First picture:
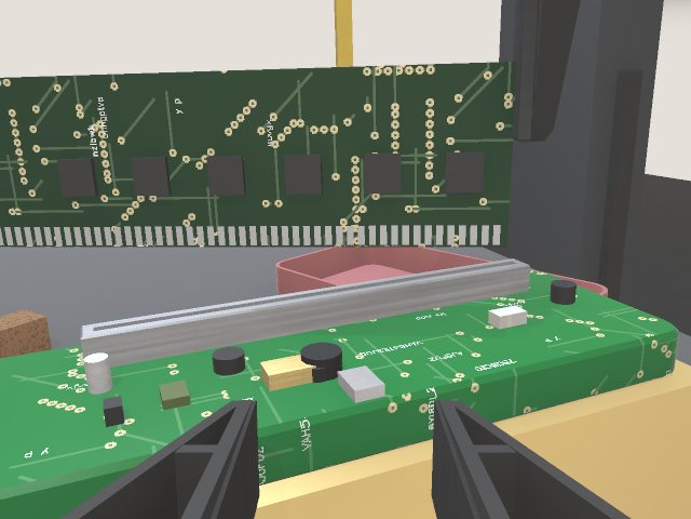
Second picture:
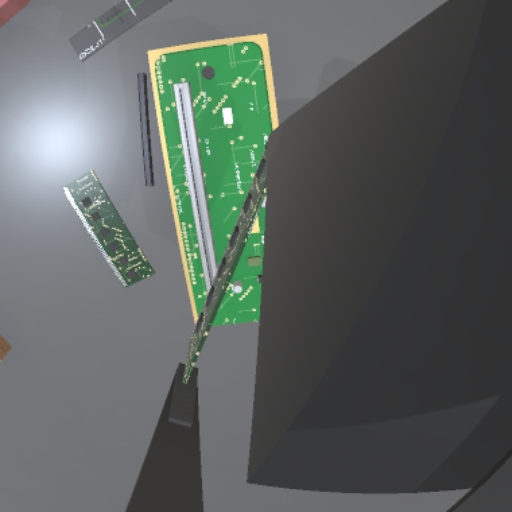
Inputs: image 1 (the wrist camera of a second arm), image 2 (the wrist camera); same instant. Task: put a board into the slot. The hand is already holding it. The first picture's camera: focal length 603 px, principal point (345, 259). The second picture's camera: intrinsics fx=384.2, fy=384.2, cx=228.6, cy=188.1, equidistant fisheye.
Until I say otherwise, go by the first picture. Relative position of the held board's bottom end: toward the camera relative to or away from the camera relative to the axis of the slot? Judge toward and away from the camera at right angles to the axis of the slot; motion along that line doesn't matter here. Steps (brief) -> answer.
The first picture: leading end at (240, 246), slot at (331, 291)
The second picture: leading end at (226, 252), slot at (198, 197)
Let g be the gap along the axis, d the offset away from the first picture's camera, and s the offset to the right in the first picture
s ≈ -17.9 mm
In the first picture it looks 9.1 mm out along the axis: 0.94 g + 0.33 d + 0.02 s = 9.1
In the second picture it looks 18.3 mm across the axis (right is positive): -0.99 d - 0.16 s = 18.3
Solving: g = 15.5 mm, d = -15.6 mm
Answer: Toward

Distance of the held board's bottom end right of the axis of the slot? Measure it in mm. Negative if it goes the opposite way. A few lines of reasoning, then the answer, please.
Leading end at (240, 246), slot at (331, 291)
Gap along the axis ≈ 15.5 mm
Pushed straight in, it lands at (246, 323)
Its miss has a component of 86.4 px left
Scale that way ≈ 4.83 px/mm
Offset = 86.4 / 4.83 = 17.9 mm
Answer: -17.9

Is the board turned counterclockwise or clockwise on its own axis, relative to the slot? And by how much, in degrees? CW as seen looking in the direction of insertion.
Clockwise, 28°
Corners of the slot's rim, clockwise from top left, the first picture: (104, 325), (504, 262), (509, 264), (105, 329)
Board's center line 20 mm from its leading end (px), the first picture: (231, 137)
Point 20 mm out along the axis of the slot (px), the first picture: (328, 202)
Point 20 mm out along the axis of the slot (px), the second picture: (193, 210)
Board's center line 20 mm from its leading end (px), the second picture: (225, 273)
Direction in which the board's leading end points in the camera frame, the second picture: [0.00, -0.24, 0.97]
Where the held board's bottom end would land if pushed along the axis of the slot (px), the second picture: (226, 239)

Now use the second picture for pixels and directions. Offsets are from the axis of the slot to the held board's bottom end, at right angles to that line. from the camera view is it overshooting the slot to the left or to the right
to the right

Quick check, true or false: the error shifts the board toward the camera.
False

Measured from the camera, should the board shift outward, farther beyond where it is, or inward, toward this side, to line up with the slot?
Inward
